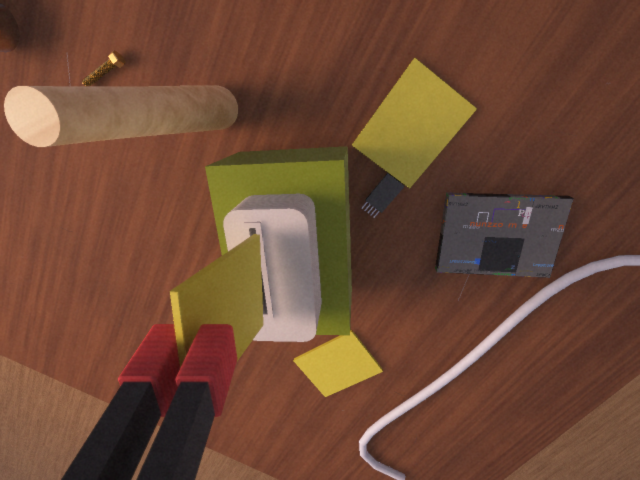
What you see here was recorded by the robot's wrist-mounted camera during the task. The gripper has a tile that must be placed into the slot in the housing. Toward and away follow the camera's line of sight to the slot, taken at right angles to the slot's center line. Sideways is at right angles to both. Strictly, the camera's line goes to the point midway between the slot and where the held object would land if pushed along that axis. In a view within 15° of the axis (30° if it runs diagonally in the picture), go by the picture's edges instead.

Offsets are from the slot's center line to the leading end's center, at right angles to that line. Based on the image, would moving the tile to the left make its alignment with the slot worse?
No
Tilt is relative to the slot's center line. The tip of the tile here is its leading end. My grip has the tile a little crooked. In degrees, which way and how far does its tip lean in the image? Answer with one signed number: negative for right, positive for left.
-9°
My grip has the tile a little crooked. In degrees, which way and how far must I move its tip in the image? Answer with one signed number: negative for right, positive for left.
9°
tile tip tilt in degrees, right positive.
9
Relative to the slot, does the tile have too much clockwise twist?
Yes.
